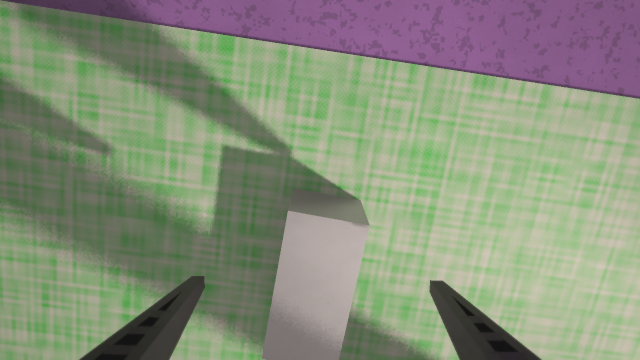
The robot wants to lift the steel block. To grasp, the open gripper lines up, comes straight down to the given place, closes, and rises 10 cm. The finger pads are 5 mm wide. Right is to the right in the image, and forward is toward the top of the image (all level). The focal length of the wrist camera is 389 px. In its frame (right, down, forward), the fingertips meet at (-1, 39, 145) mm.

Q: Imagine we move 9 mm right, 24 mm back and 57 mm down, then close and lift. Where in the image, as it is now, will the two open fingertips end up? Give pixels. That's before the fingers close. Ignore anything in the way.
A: (255, 270) and (414, 273)

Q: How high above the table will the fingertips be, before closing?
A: 9 mm

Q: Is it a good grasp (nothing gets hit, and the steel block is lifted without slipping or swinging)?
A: Yes

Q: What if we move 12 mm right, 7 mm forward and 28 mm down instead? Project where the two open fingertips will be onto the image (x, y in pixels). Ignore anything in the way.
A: (248, 237) and (439, 241)

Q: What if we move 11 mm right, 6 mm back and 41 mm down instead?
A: (252, 252) and (427, 255)

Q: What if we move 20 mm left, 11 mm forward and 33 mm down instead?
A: (179, 225) and (366, 228)

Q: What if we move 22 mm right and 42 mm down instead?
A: (276, 239) and (452, 242)

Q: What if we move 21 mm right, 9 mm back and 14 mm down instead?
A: (266, 285) and (469, 288)

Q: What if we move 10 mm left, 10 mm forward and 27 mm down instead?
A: (198, 230) and (390, 234)

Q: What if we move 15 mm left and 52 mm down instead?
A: (205, 232) and (372, 235)

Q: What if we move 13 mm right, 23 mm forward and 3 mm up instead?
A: (233, 226) and (471, 230)
